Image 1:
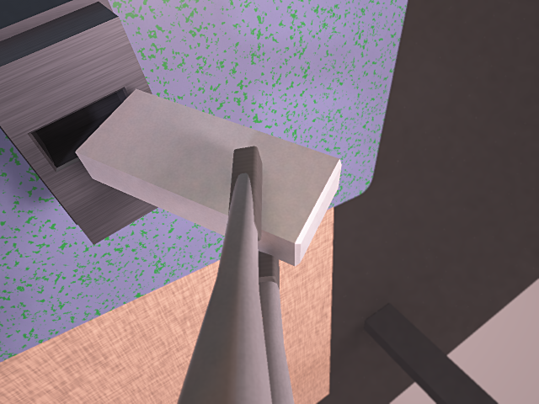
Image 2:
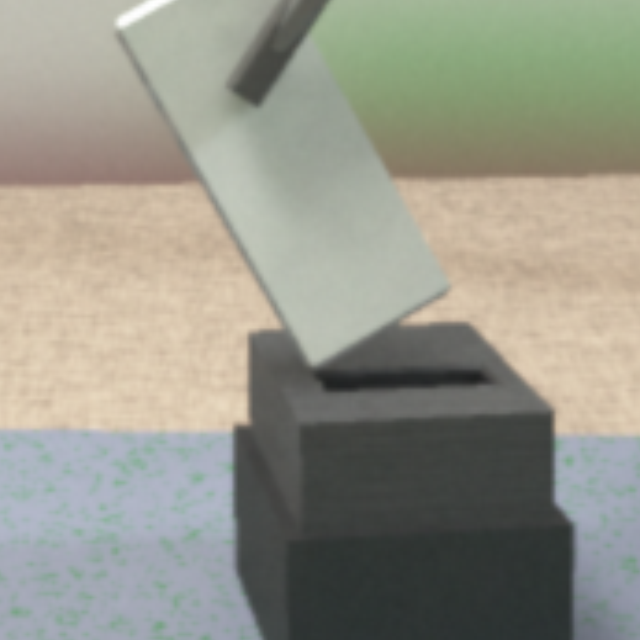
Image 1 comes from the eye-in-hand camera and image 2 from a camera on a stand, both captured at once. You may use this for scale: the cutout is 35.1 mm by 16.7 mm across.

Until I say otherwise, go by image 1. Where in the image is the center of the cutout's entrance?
(90, 130)
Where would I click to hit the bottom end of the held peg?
(111, 132)
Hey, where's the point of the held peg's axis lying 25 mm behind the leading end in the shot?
(169, 154)
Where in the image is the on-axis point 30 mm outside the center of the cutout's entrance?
(116, 168)
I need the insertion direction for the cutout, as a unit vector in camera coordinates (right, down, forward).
[-0.56, -0.53, 0.64]
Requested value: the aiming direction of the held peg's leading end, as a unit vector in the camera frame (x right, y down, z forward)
[-0.89, -0.35, 0.29]
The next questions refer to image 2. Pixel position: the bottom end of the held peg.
(379, 330)
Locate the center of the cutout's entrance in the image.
(405, 377)
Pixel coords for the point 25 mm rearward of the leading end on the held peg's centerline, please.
(319, 225)
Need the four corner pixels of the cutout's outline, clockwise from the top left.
(316, 372), (480, 364), (497, 383), (328, 391)
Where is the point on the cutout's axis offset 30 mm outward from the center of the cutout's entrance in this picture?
(405, 236)
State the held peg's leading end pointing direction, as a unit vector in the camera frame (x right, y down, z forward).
[0.50, 0.86, 0.08]
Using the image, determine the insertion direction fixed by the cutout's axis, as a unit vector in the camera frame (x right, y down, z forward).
[0.02, 0.97, 0.24]
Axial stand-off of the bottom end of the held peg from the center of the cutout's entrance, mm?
10.6 mm
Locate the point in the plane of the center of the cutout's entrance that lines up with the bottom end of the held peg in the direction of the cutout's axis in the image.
(379, 380)
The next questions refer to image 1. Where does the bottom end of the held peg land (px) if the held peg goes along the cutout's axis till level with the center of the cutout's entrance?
(102, 120)
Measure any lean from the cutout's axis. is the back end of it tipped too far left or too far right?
right
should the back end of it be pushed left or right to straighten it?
left
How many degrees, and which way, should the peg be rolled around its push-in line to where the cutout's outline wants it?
2.2° clockwise.
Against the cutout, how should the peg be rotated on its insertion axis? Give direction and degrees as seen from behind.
Clockwise 2.2°
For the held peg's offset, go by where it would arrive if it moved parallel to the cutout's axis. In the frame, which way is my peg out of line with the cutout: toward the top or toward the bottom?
top
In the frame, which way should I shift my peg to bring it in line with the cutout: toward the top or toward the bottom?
bottom
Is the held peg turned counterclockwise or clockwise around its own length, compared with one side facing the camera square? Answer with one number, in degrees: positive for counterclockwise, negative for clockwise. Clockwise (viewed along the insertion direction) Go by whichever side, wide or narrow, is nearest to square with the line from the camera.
-31.3
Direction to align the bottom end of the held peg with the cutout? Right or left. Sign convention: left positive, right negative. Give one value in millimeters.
5.4
